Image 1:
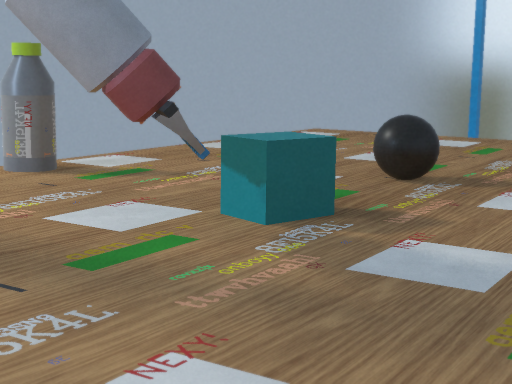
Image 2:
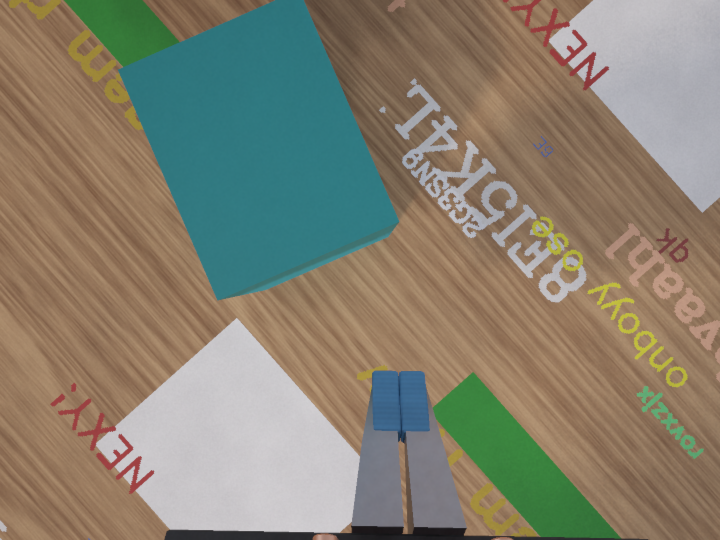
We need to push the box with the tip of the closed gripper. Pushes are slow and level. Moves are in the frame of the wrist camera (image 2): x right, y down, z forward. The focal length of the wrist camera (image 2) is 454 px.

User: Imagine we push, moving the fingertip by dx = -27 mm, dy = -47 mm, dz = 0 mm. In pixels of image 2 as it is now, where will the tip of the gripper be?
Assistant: (304, 217)

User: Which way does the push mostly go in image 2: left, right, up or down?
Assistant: up

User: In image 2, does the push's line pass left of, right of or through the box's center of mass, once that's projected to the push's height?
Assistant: Through it

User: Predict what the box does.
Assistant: It slides along with almost no turn.

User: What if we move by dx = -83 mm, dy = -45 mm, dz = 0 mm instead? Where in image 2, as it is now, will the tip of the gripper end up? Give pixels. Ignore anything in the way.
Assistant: (114, 225)

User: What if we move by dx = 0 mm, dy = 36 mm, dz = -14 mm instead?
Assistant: (402, 525)
